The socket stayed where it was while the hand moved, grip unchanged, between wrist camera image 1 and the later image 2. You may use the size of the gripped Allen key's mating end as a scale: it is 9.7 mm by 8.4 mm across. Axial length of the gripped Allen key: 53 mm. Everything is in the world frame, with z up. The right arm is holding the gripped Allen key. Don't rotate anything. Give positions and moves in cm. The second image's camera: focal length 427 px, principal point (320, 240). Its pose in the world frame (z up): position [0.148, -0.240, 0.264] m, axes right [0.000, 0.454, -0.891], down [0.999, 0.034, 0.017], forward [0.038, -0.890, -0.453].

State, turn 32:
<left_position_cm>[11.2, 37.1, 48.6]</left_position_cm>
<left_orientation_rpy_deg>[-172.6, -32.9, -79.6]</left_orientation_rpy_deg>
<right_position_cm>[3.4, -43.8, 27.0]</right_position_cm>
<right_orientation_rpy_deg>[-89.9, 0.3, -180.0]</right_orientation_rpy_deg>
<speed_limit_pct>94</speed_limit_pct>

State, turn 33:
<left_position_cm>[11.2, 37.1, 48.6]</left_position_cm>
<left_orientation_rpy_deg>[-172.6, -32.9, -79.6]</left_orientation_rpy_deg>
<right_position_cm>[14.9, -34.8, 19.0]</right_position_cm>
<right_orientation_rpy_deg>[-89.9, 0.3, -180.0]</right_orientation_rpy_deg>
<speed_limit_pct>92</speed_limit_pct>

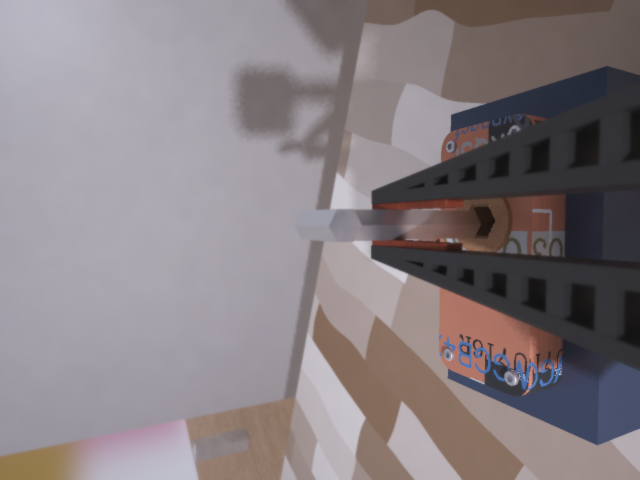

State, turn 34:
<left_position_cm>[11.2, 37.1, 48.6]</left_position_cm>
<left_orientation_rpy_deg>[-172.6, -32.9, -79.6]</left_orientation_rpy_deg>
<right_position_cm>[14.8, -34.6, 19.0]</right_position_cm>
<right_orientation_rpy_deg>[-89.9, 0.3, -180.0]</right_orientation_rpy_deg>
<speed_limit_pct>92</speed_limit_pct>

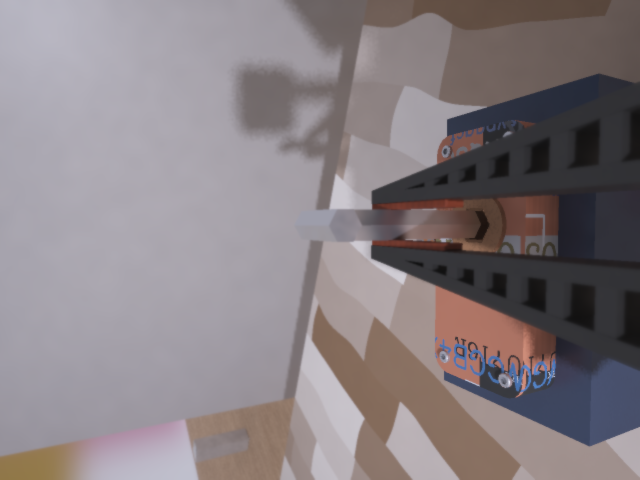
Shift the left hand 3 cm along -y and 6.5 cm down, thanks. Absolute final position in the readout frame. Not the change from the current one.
[11.2, 34.1, 42.1]

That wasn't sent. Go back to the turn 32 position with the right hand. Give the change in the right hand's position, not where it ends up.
[-11.4, -9.2, 8.0]

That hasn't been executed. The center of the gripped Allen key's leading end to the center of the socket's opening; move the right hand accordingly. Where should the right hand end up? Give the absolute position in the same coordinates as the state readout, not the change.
[14.8, -34.6, 18.8]
